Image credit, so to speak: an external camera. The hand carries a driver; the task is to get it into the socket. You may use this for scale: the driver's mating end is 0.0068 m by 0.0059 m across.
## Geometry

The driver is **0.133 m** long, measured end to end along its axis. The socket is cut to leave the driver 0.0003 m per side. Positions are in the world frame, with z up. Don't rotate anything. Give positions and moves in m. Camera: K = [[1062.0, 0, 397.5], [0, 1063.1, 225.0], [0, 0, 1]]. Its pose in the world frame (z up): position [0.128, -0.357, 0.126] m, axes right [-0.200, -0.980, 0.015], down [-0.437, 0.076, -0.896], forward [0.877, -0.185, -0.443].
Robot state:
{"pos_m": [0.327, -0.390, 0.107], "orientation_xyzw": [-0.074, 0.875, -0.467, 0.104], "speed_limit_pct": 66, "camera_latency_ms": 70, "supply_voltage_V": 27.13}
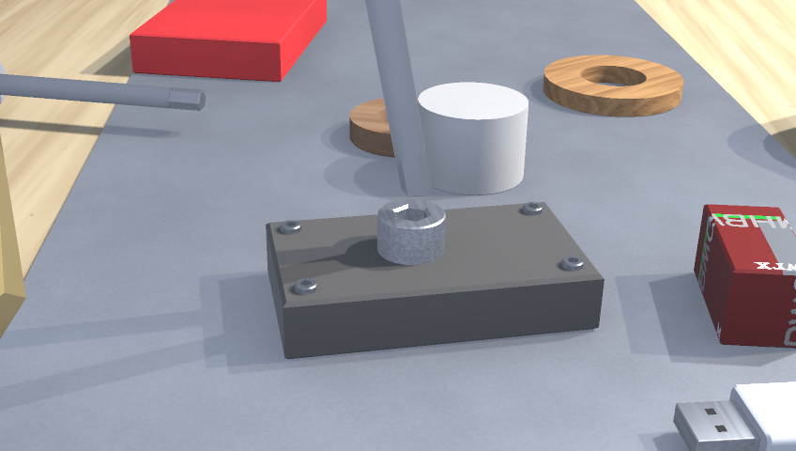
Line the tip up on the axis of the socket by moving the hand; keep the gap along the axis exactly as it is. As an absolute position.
[0.327, -0.389, 0.107]
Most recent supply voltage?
27.13 V
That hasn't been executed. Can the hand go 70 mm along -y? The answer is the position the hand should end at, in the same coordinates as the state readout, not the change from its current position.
[0.327, -0.460, 0.107]
